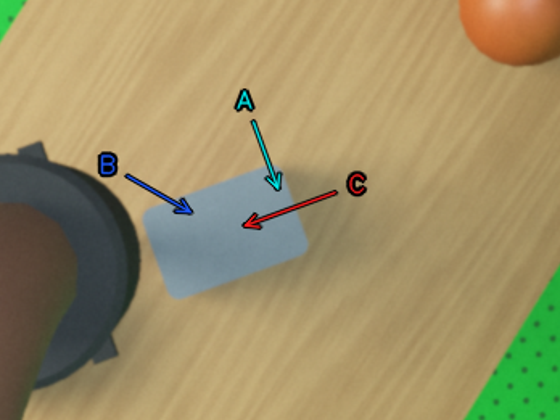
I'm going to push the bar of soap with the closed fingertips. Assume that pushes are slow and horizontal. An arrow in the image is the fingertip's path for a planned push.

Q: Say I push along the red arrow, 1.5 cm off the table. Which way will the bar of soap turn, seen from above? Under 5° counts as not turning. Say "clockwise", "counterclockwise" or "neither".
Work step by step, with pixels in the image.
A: The push goes from [335, 192] to [245, 225].
In the image, it goes mostly left.
The center of mass is at [224, 231].
The push's line passes through the center of mass.
Pushing left, through the center of mass, slides it with almost no turn.
Answer: neither
